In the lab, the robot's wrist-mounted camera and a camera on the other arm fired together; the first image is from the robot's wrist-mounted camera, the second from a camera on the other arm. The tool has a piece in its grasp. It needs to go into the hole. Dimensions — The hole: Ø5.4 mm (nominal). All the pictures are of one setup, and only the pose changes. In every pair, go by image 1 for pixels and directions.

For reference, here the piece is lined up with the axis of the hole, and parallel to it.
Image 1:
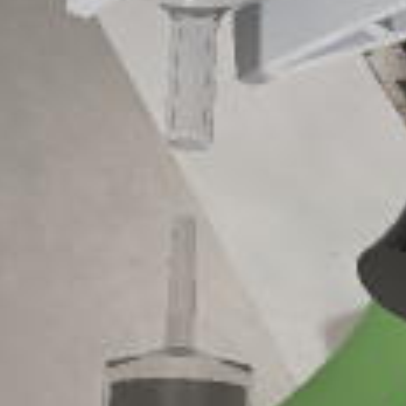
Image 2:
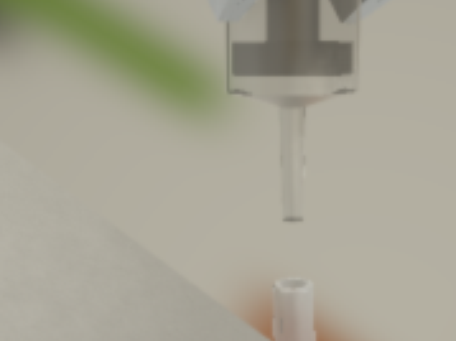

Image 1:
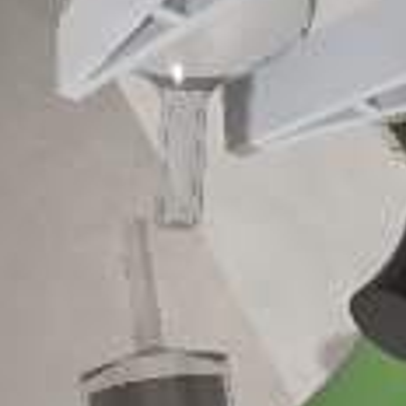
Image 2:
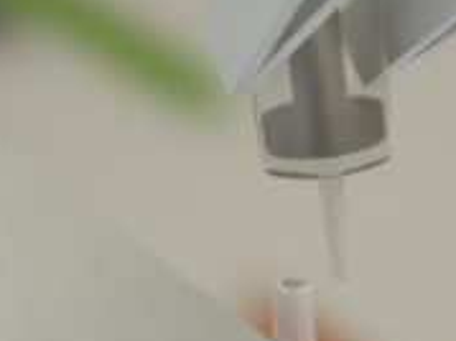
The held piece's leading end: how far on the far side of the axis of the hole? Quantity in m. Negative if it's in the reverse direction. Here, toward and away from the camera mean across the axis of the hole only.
-0.0058

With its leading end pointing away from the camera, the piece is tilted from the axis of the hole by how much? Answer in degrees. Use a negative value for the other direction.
1

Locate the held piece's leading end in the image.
(132, 221)

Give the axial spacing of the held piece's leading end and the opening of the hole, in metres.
0.0013 m

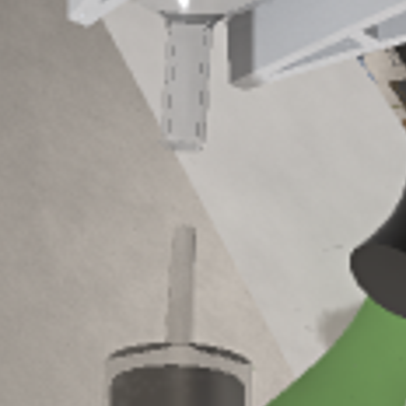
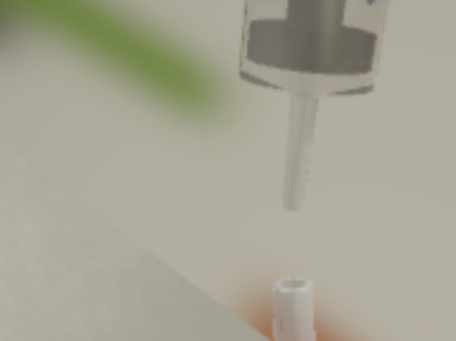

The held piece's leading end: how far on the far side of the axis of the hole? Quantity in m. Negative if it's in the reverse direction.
-0.0014

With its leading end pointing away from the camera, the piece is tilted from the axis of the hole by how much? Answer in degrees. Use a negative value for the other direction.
10

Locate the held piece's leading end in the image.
(184, 229)

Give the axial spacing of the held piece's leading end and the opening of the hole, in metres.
0.0157 m

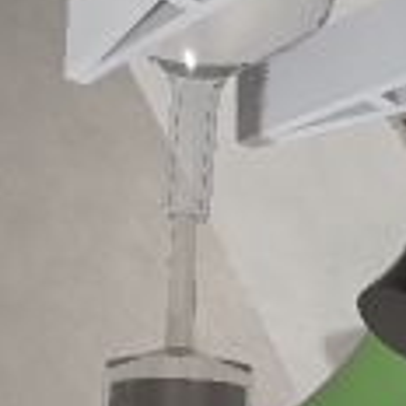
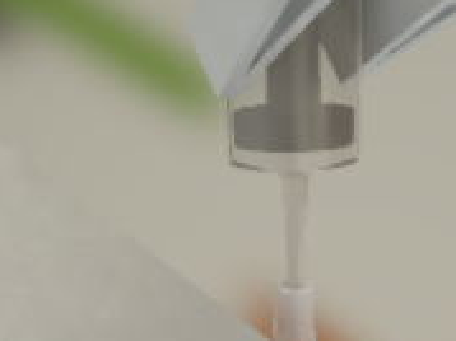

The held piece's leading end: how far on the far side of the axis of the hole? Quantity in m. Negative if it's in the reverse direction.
-0.0013

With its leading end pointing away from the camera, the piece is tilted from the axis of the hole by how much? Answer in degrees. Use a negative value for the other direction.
1

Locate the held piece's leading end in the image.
(184, 217)

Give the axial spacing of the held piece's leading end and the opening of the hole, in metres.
0.0005 m

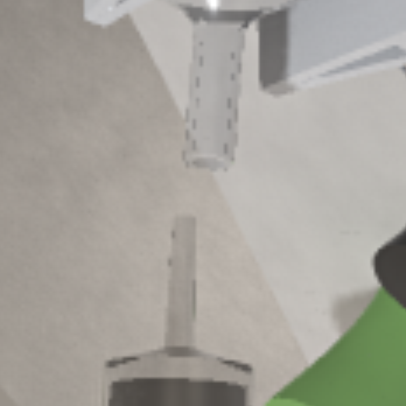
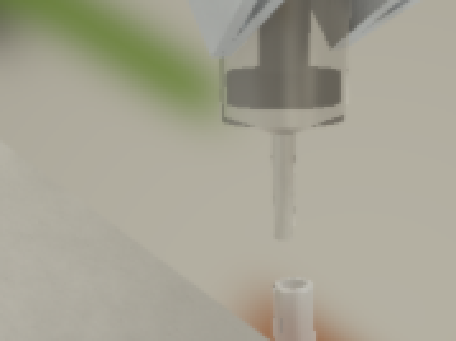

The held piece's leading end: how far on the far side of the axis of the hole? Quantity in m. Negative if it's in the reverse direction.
0.0070

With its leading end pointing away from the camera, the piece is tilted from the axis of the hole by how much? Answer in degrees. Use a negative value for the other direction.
3

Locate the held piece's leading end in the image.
(184, 217)

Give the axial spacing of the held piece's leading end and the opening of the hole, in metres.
0.0073 m
